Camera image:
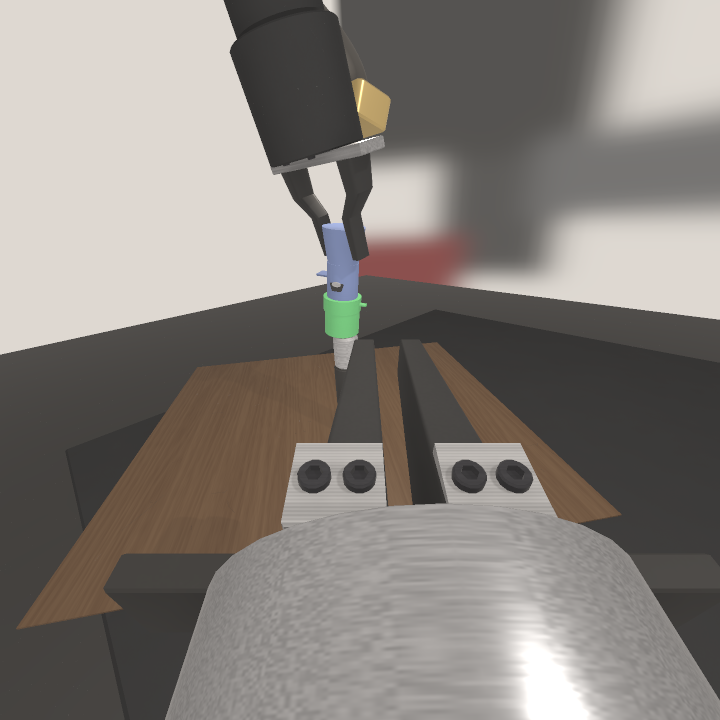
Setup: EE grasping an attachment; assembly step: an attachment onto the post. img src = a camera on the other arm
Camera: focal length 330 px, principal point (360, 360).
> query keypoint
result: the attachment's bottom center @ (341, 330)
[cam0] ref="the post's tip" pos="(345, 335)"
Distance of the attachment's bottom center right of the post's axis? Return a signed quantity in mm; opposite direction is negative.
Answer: -2.6
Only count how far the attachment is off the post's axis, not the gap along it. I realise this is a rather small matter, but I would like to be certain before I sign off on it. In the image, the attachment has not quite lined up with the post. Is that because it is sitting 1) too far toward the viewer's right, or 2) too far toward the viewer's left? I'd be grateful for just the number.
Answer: 2
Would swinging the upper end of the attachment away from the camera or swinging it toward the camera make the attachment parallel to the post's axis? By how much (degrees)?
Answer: Away, 7°
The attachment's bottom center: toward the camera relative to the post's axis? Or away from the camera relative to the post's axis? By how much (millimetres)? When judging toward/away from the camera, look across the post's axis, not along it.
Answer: Unclear from this view: somewhere between 2.0 mm toward and 9.0 mm away. I'd look again from closer, or from another side.
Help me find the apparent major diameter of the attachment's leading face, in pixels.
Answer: 34 px
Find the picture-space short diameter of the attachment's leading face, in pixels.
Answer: 15 px
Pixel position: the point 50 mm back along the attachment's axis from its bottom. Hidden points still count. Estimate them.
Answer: (342, 275)
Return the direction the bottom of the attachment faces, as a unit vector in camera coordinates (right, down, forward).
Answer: [-0.05, 0.86, 0.51]
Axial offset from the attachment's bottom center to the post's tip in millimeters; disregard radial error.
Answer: 2.3 mm
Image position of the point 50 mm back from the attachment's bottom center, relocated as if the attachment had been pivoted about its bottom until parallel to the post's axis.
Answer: (337, 273)
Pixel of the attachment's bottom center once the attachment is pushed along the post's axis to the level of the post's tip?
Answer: (342, 333)
